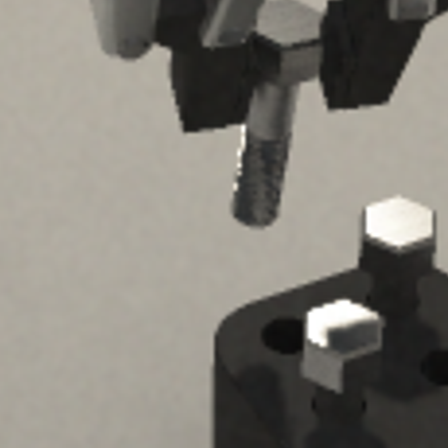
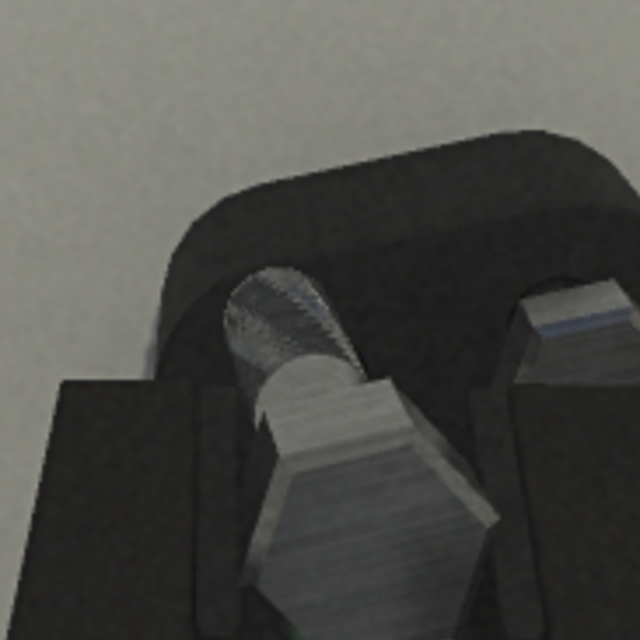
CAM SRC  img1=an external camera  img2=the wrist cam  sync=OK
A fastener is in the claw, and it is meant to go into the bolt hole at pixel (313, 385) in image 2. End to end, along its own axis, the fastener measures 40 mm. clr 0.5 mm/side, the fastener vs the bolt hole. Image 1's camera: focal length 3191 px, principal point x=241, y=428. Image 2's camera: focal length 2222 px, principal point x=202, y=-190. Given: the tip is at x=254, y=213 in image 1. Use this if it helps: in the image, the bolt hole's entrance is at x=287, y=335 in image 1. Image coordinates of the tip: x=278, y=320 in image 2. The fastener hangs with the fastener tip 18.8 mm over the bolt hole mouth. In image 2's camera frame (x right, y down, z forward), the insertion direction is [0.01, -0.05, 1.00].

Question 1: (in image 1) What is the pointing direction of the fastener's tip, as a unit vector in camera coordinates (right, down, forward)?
[-0.12, 0.70, 0.71]
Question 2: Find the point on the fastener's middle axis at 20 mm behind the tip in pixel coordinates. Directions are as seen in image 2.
x=318, y=421
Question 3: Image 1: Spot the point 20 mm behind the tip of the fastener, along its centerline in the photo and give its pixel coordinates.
x=269, y=120
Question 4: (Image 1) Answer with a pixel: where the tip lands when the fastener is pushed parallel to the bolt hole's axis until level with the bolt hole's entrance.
x=251, y=296
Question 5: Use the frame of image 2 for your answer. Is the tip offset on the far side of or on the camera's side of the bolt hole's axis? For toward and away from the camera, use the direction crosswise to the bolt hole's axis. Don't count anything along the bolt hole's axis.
Camera's side
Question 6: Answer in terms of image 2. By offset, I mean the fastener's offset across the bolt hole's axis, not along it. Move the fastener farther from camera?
Yes
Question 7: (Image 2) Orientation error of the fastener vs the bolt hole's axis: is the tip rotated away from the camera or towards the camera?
Towards
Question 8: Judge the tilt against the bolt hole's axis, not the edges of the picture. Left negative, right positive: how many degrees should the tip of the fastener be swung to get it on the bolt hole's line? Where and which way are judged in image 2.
5°
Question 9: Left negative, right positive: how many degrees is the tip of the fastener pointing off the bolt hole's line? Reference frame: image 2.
-5°
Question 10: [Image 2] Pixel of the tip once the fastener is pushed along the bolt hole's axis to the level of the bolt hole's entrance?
x=271, y=253
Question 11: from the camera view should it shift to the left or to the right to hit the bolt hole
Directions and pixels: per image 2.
to the right
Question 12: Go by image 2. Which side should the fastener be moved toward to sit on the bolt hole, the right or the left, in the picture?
right
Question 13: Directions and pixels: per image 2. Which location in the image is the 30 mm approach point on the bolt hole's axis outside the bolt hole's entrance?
x=333, y=528
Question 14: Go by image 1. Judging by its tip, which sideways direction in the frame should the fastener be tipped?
Right
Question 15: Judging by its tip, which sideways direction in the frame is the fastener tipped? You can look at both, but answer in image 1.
Left
